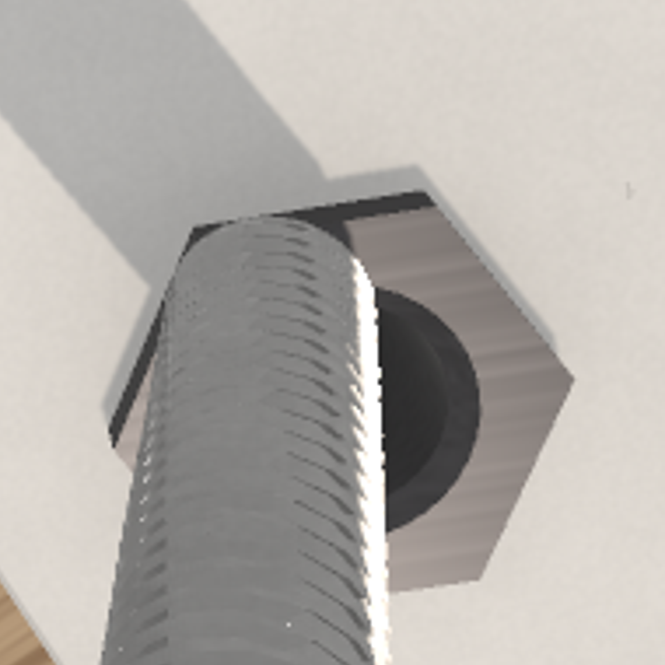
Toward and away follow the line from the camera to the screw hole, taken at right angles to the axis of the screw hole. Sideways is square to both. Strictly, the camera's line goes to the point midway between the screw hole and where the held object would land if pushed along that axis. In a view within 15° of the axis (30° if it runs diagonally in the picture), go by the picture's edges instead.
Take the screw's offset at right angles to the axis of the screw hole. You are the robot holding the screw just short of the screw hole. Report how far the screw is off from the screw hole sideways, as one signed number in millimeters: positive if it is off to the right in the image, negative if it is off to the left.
-1.3 mm
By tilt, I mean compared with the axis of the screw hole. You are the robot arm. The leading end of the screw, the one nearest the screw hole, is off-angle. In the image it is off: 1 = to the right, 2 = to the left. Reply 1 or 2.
1
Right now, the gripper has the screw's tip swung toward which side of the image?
Right
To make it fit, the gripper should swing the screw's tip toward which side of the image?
Left
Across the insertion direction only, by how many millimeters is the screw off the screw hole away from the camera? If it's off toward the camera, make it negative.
-11.4 mm
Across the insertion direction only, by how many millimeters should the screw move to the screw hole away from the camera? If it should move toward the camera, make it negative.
+11.4 mm
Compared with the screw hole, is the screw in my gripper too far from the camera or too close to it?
It's too close to the camera.
